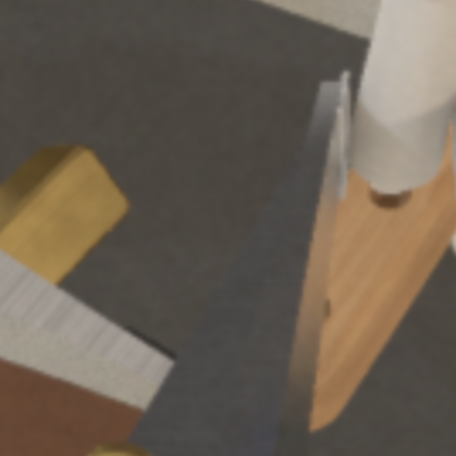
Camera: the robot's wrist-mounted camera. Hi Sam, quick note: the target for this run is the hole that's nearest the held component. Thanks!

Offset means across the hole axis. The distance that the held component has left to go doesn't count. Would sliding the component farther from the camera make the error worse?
No

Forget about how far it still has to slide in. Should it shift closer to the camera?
No

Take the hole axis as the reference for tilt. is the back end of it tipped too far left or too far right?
right

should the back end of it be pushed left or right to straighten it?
left
